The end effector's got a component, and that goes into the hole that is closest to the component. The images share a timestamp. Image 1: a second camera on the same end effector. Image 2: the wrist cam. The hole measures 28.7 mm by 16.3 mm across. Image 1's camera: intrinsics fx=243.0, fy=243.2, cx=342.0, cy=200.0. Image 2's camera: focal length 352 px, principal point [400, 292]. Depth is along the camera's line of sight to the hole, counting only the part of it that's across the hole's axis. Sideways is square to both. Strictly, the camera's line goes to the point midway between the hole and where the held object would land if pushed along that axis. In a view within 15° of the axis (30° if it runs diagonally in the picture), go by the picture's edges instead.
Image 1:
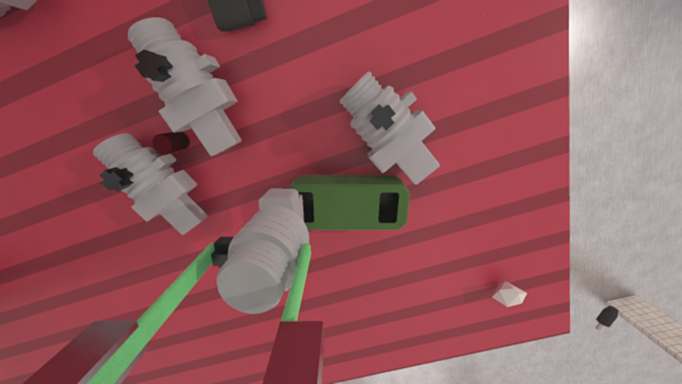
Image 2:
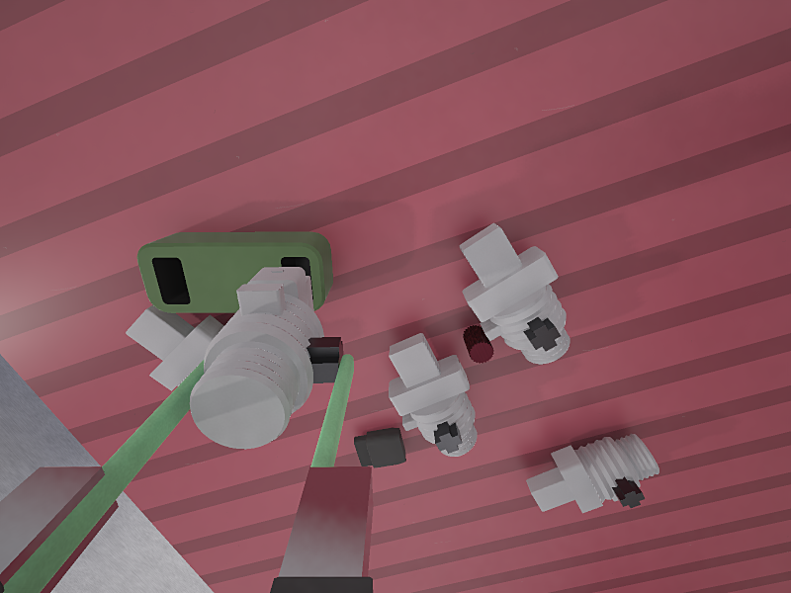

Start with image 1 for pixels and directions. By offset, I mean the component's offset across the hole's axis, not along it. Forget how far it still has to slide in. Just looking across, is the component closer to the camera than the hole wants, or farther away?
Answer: closer
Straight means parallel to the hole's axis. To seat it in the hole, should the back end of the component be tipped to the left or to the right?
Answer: right
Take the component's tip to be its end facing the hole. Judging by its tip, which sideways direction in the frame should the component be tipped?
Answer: Left
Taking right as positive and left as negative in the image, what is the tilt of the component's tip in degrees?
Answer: 2°
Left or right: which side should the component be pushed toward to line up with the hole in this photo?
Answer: right
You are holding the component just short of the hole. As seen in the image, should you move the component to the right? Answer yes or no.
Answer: Yes
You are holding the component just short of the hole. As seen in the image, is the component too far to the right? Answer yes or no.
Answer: No
